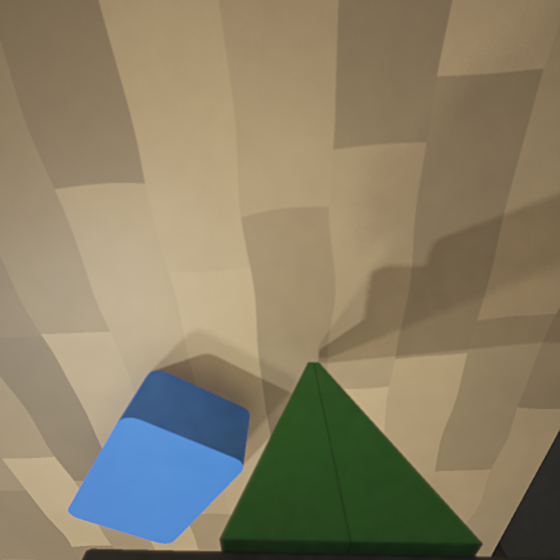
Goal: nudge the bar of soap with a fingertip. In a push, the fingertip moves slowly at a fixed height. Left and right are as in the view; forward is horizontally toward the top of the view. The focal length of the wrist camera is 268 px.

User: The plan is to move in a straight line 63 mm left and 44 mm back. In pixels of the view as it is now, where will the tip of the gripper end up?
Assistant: [182, 434]

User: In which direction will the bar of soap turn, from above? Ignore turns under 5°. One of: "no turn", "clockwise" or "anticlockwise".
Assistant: no turn
